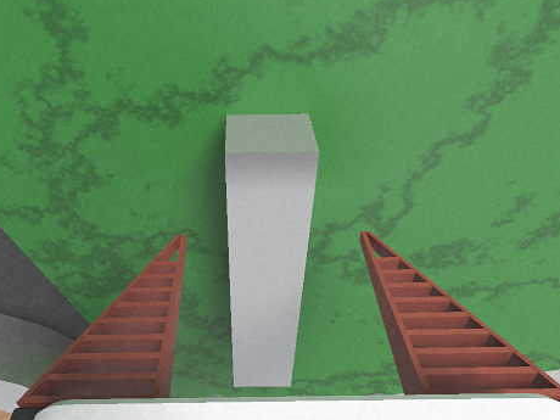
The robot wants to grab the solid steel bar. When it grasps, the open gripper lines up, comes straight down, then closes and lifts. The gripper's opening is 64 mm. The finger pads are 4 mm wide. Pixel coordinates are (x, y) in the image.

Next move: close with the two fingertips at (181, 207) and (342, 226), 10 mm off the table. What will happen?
It swings in the fingers, since they grip too far from its center of mass.
